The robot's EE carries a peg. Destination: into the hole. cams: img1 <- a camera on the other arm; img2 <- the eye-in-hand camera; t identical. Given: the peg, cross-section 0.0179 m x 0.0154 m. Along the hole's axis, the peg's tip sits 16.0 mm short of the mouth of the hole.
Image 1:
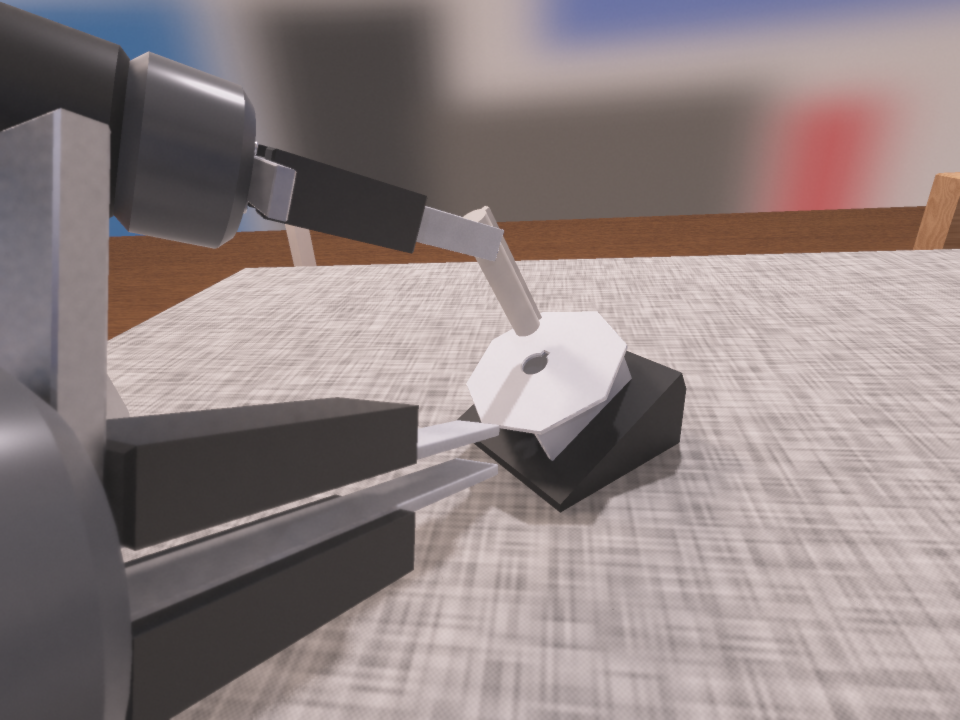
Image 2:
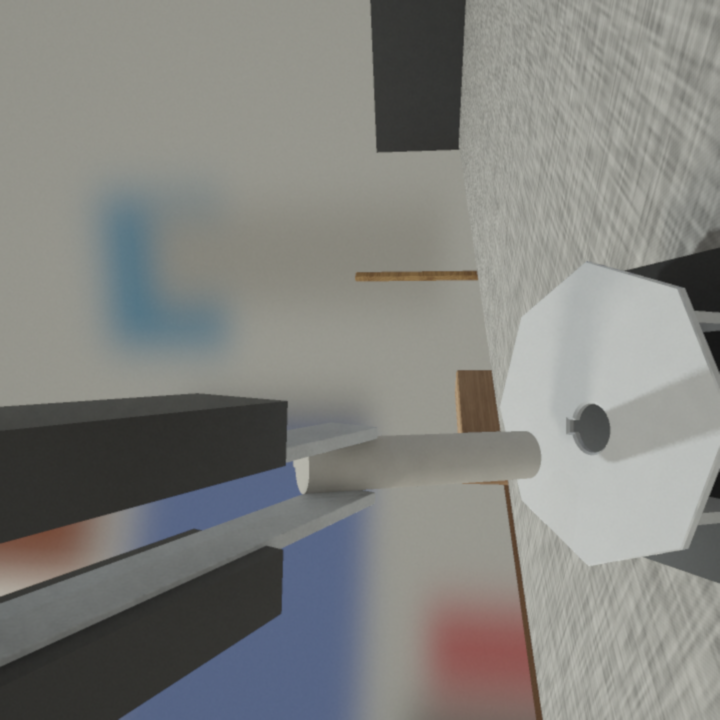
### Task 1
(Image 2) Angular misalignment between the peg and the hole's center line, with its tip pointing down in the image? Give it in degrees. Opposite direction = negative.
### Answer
-0.7

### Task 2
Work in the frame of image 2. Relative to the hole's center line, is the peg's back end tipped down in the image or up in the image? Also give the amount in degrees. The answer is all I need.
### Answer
down, 0.7°

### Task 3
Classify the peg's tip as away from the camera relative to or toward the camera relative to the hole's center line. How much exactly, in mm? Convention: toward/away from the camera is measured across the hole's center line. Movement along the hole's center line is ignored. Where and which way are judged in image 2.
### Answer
away, 12.0 mm

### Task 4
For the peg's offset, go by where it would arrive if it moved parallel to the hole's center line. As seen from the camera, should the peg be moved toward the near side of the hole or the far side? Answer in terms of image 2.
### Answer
near

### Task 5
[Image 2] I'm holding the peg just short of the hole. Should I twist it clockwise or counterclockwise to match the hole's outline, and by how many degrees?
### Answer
Counterclockwise, 3.9 degrees.

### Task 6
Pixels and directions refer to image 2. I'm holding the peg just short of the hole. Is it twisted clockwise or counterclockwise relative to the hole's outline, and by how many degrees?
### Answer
Clockwise, 3.9 degrees.
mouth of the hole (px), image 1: (534, 363)
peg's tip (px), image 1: (527, 327)
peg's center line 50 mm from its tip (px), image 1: (492, 258)
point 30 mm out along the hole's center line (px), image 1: (515, 326)
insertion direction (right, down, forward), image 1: [0.42, 0.68, 0.60]
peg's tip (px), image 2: (526, 454)
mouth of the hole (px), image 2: (590, 427)
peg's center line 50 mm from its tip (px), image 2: (384, 461)
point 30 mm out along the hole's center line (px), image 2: (509, 429)
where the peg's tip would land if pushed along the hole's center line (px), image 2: (566, 453)
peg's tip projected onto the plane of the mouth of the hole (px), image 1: (537, 346)
